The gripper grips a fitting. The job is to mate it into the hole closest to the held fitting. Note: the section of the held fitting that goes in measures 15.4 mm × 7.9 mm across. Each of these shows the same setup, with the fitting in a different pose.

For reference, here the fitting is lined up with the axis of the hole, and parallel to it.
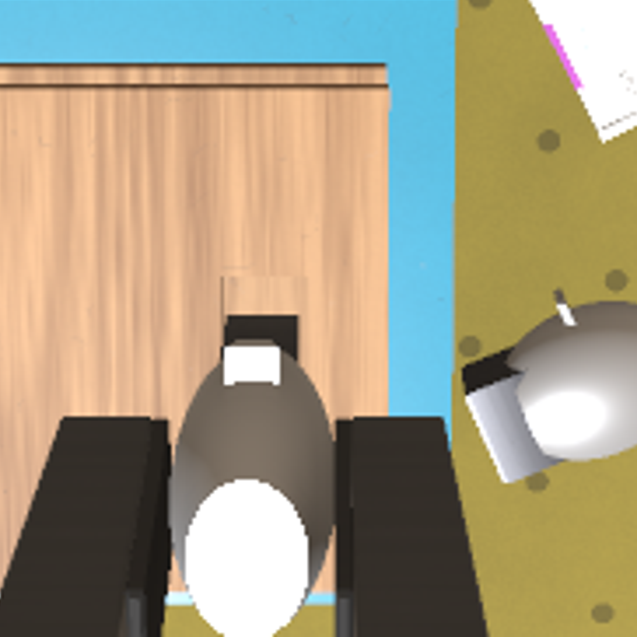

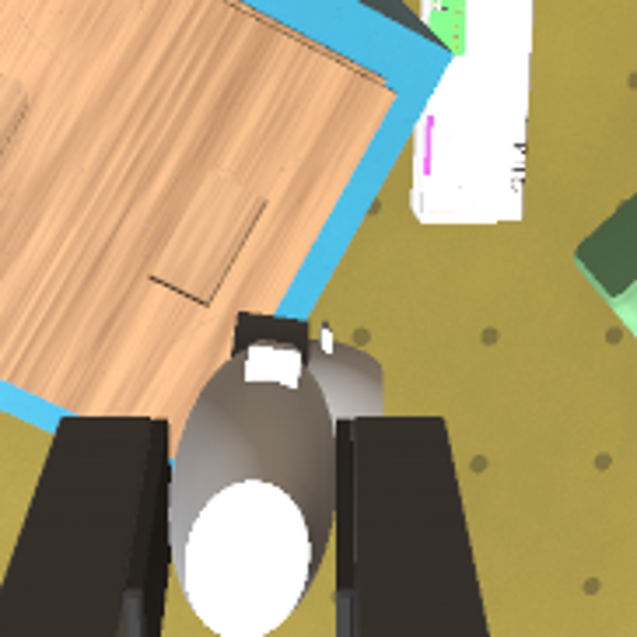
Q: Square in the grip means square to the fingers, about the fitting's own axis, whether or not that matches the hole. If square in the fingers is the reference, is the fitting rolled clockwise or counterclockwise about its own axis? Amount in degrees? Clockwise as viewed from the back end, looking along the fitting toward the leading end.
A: clockwise, 9°

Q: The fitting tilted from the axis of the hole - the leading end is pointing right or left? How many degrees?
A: right, 11°

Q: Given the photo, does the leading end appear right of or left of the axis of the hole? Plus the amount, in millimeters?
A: right, 2.4 mm

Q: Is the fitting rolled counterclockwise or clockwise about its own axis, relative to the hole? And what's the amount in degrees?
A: counterclockwise, 22°
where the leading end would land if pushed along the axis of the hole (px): [220, 215]

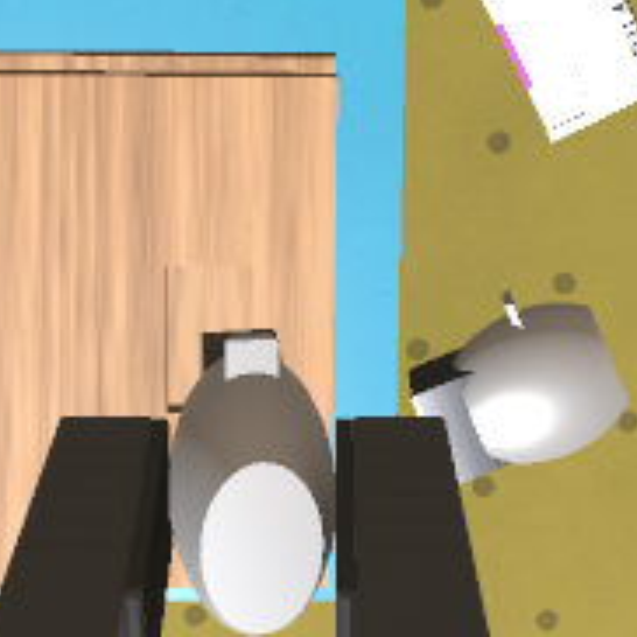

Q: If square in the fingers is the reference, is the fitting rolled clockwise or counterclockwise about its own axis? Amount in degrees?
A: 0°

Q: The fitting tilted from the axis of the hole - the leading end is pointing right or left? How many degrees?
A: left, 6°

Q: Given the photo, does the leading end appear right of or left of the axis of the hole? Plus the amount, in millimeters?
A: right, 3.7 mm

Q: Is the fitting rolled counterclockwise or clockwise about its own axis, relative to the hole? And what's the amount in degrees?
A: counterclockwise, 1°
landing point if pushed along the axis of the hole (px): [240, 370]
